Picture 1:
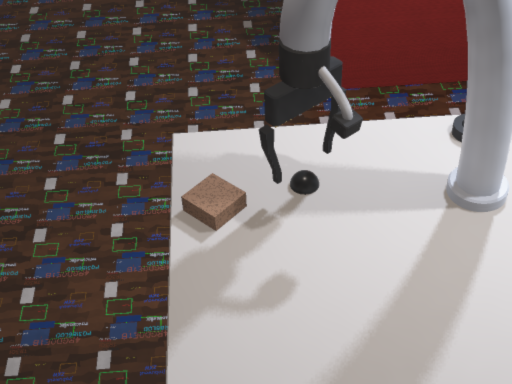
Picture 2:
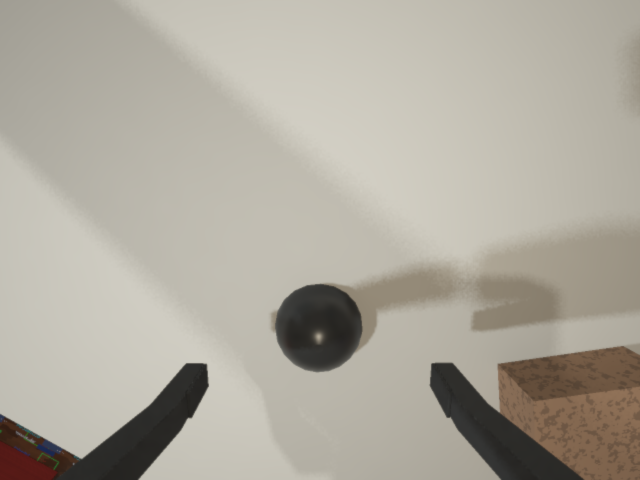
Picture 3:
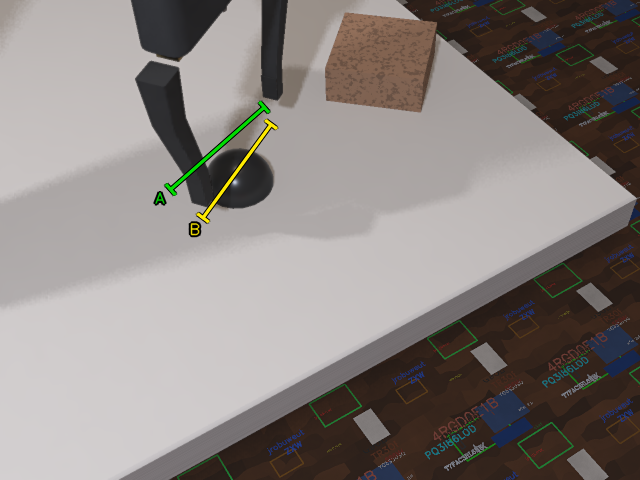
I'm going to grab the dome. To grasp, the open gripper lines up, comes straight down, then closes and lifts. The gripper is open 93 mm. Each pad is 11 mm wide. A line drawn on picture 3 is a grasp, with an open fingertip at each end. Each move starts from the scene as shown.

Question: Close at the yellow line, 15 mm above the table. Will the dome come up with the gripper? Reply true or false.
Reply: false

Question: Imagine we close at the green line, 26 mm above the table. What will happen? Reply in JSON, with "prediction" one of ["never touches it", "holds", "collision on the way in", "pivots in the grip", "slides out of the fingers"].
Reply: {"prediction": "never touches it"}
